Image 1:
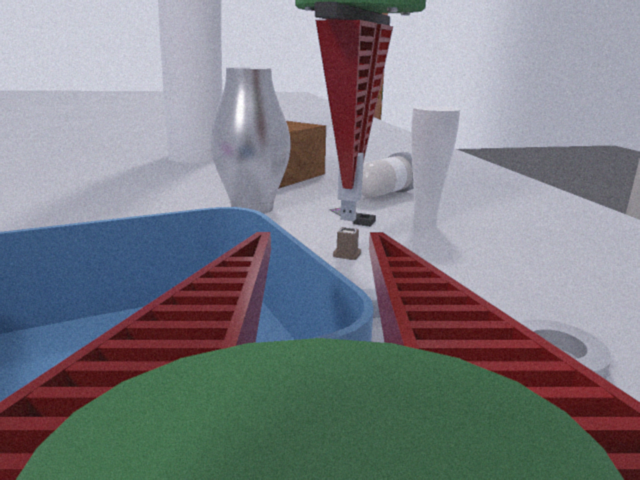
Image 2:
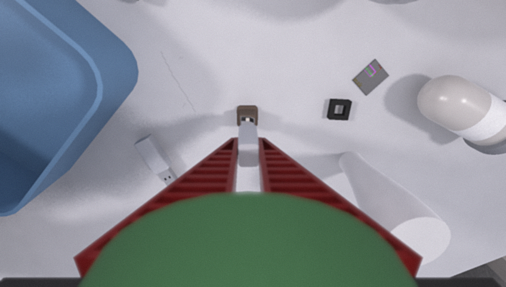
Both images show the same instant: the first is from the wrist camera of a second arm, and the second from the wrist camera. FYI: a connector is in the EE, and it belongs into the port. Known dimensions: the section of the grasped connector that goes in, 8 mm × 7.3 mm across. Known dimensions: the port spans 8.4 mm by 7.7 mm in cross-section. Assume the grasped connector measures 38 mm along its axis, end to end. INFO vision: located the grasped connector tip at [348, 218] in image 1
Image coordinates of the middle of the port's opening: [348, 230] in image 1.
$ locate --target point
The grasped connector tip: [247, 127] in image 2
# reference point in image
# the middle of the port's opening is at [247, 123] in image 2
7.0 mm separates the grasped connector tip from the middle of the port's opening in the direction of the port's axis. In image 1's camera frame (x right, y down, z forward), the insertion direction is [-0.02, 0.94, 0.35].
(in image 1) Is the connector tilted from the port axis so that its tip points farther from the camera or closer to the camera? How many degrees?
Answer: 0°
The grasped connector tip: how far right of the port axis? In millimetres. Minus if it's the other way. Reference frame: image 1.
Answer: 0.0
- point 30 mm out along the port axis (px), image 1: [350, 179]
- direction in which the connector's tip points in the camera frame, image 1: [-0.02, 0.94, 0.35]
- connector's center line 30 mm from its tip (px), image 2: [248, 148]
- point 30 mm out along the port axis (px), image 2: [248, 143]
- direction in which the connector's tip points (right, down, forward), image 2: [-0.01, -0.40, 0.92]
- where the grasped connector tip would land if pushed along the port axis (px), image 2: [247, 123]
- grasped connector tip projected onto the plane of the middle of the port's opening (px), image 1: [348, 230]
